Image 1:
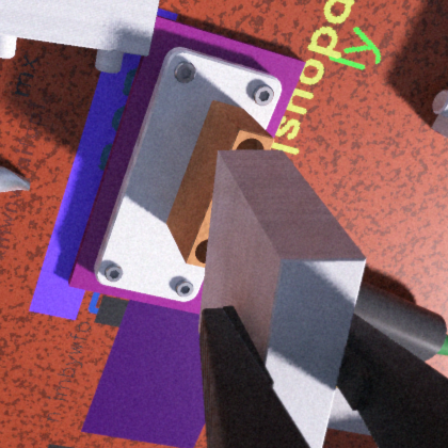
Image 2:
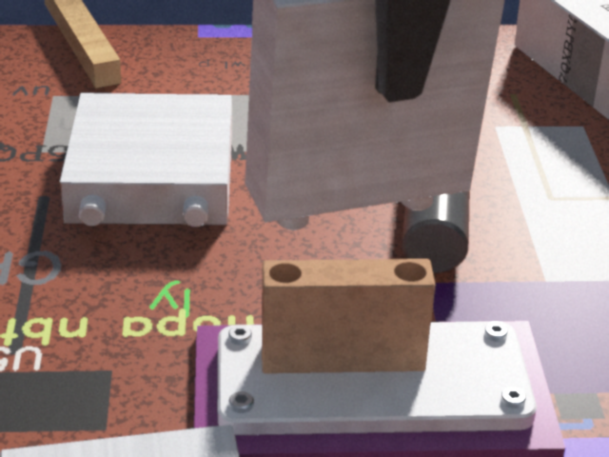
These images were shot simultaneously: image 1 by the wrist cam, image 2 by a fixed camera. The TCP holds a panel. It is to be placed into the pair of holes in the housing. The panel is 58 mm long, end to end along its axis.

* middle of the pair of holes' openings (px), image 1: (228, 203)
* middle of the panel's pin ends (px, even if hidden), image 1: (230, 233)
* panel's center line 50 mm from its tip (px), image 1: (288, 349)
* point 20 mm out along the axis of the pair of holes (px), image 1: (250, 234)
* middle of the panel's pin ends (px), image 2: (355, 212)
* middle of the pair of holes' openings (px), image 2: (348, 272)
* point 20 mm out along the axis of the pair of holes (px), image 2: (351, 202)
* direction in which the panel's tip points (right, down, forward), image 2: [-0.07, 0.78, 0.62]
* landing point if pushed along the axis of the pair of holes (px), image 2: (350, 287)
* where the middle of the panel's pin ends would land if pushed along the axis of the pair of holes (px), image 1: (209, 199)
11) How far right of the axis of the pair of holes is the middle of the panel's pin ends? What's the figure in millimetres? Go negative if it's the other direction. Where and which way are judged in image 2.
0.9
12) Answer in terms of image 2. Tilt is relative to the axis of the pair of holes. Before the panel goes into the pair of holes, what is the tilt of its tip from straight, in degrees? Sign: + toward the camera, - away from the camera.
-2°
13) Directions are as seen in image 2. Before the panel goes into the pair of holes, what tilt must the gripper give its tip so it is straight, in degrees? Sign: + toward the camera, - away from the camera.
+2°
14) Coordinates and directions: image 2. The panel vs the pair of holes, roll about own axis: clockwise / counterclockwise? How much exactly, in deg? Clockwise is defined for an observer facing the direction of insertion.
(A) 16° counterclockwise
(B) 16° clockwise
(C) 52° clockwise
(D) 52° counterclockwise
A
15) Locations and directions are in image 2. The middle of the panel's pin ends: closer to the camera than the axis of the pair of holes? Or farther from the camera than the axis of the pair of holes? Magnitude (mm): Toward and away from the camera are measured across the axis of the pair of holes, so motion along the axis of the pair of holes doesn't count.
closer, 5.6 mm
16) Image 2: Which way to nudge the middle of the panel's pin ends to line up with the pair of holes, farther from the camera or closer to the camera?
farther
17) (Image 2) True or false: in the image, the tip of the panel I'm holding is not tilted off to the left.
False
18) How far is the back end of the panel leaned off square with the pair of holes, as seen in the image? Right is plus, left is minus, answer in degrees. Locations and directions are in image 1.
-3°
